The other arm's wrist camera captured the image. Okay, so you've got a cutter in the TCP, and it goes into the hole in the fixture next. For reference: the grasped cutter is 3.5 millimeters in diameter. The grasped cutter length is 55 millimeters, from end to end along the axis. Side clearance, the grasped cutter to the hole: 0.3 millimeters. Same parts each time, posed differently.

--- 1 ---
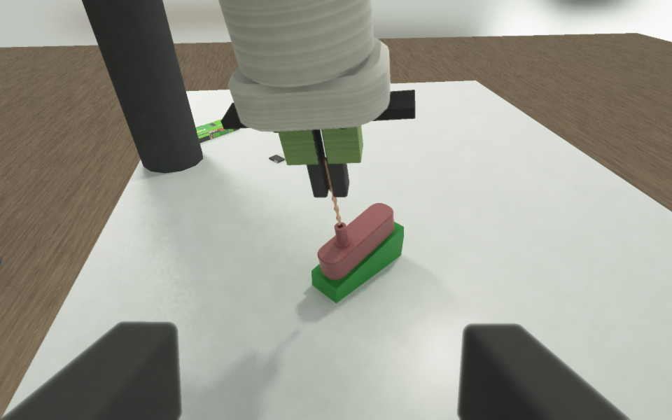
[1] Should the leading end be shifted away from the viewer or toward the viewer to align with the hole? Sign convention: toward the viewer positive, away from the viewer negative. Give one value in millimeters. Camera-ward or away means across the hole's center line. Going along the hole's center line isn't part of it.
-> -4.8
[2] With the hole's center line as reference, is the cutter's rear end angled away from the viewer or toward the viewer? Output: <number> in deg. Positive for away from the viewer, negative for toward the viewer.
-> 0
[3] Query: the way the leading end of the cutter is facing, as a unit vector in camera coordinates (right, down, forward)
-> [0.17, 0.71, 0.68]

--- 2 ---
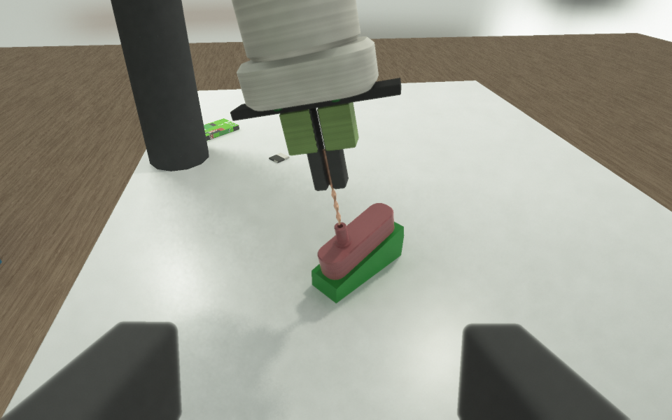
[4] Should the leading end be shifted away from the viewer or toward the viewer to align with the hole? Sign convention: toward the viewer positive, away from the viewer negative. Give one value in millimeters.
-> 0.1
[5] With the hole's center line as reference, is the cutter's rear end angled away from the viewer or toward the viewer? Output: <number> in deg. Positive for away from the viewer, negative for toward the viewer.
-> 16
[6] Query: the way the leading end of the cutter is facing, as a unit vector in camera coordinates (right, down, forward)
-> [0.19, 0.87, 0.45]

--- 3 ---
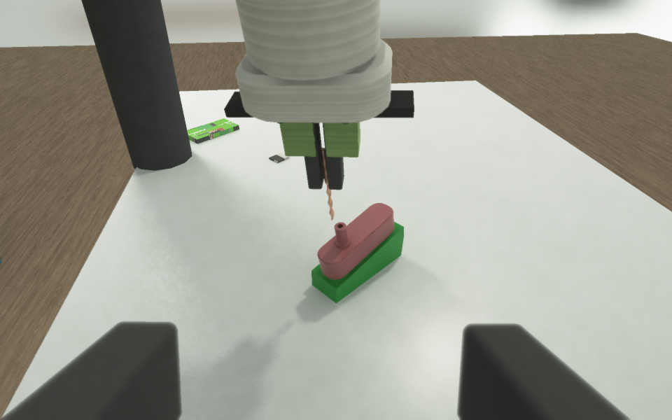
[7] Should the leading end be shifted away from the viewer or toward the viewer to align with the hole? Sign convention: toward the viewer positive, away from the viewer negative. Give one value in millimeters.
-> 2.4
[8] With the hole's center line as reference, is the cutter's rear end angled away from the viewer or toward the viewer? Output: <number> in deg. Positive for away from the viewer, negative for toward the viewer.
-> 6
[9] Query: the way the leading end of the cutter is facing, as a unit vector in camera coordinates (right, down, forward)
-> [0.11, 0.79, 0.61]

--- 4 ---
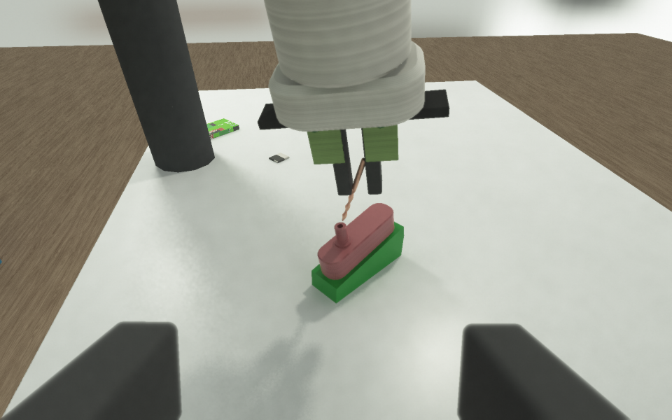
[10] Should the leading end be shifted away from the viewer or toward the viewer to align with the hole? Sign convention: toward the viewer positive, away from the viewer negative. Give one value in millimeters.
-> 3.3
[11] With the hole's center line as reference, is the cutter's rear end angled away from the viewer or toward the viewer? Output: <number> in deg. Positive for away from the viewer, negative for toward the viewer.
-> -5
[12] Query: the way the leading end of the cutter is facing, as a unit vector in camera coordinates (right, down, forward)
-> [-0.21, 0.67, 0.71]

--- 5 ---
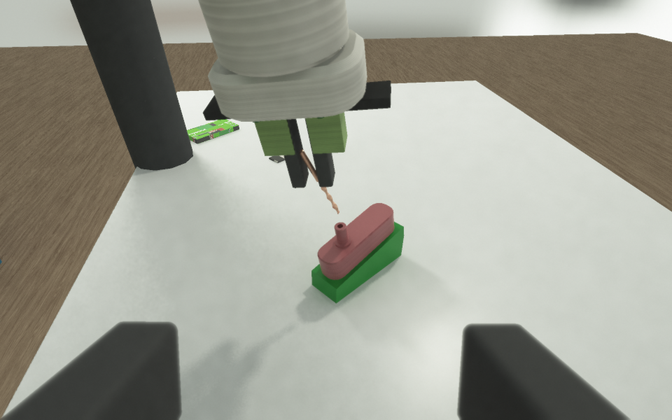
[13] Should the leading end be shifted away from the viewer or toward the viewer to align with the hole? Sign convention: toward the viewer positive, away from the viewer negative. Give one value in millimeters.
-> 2.9
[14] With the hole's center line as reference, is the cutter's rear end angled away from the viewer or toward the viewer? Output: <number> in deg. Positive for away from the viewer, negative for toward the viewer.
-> 4
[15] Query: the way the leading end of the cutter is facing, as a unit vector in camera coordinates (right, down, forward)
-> [0.43, 0.67, 0.60]

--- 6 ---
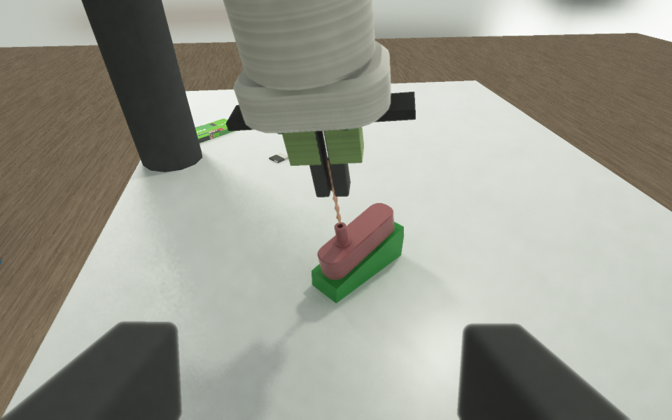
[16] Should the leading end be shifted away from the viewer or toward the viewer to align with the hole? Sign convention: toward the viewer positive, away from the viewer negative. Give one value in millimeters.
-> 0.0
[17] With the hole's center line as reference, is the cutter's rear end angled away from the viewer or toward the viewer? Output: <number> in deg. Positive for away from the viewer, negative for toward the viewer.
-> 0
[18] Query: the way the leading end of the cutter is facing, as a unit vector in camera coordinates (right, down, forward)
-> [0.15, 0.71, 0.69]

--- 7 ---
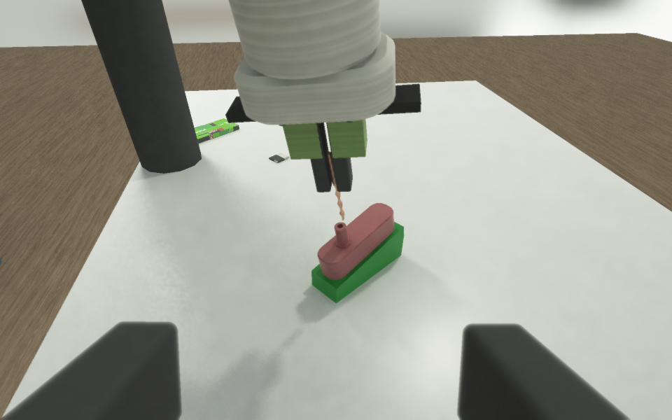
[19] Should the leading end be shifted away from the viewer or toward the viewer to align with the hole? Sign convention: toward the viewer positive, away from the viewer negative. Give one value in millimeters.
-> -2.6
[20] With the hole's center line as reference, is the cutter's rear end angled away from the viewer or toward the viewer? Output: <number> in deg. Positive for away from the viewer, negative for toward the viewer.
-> 0
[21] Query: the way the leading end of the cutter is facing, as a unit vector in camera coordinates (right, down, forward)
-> [0.18, 0.71, 0.68]

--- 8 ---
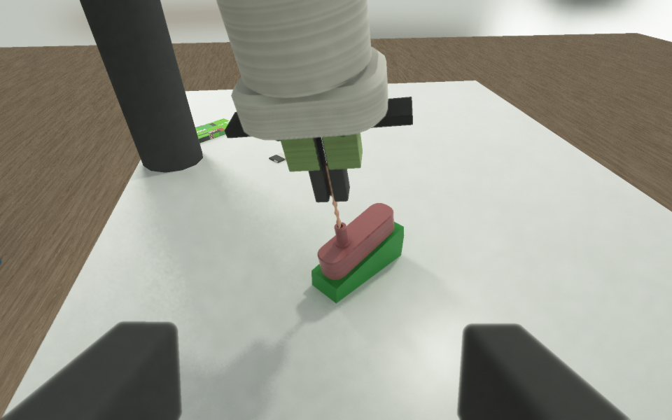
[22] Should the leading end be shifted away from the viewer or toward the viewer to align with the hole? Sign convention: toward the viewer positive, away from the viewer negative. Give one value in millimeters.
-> -1.7
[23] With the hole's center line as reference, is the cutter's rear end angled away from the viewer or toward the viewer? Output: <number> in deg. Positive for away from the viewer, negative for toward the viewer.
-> 0
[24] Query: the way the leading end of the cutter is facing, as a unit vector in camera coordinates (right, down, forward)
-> [0.16, 0.71, 0.68]
